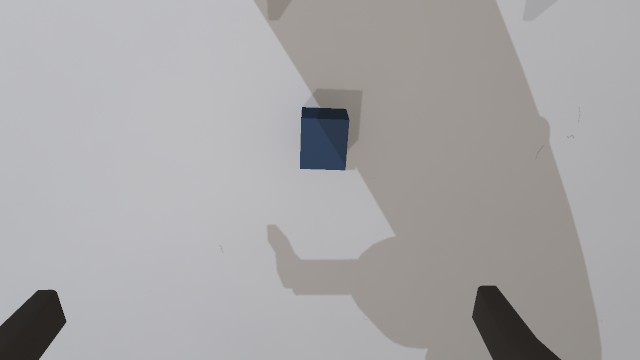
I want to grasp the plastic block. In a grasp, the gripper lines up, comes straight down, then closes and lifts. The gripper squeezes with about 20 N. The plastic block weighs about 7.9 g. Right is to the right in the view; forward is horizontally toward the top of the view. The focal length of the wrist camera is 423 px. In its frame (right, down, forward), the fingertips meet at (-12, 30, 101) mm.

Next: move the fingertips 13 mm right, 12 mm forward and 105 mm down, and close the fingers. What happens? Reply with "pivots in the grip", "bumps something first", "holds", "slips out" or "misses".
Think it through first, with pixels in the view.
Open fingertips: (208, 123) and (426, 122)
Their height above the table: 11 mm
Way in: clear.
The fingers overlap it by 7 mm from their tips.
Width at the pads: 20 mm
Once gripped, the pads press on it head-on.
Weight: about 7.9 g
Center of mass: (323, 138), 9 mm horizontally from the middle of where it's gripped
The pads can hold that.
Answer: holds
